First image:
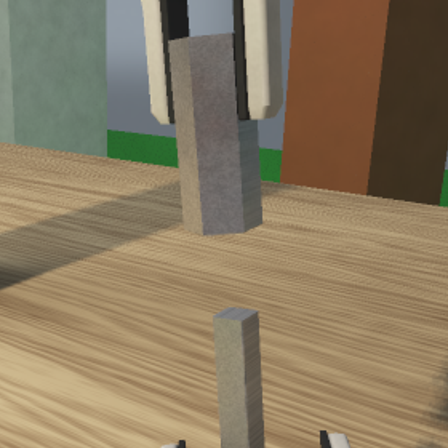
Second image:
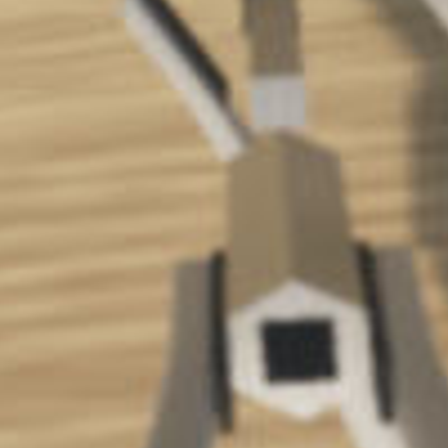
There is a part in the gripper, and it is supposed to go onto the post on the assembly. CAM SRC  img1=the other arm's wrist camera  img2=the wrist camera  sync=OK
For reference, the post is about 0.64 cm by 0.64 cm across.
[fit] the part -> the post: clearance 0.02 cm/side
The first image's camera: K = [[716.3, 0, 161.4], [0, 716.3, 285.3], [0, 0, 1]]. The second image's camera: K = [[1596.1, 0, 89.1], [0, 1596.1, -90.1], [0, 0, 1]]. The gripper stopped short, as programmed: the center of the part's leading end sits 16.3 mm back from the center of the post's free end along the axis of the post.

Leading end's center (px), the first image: [223, 227]
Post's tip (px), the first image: [235, 313]
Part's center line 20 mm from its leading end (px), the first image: [215, 109]
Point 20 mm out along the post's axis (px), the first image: [229, 204]
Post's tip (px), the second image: [279, 102]
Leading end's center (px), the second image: [284, 184]
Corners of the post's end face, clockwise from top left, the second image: [249, 78], [305, 75], [308, 126], [252, 129]
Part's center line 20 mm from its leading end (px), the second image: [293, 282]
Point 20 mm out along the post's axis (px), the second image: [286, 180]
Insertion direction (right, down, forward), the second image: [0.08, -0.28, 0.96]
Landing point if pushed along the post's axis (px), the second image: [278, 120]
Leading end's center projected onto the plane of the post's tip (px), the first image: [228, 317]
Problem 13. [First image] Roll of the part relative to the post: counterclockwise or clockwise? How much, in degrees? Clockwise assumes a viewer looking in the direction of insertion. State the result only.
1.5 degrees counterclockwise
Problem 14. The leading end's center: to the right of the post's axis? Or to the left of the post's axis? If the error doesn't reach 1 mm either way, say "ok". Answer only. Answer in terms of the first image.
Left
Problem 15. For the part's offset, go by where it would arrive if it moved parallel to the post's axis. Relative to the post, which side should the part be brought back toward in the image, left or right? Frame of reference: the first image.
Right
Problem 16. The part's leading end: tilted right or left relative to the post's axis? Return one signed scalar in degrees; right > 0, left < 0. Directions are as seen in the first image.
0.5
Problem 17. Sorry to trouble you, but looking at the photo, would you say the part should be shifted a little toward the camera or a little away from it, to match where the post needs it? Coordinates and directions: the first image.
away
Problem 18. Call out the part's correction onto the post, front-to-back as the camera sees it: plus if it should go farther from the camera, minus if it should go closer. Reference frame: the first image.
+1.8 mm
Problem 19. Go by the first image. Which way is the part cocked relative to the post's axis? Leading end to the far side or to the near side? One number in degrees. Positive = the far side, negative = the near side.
0.6
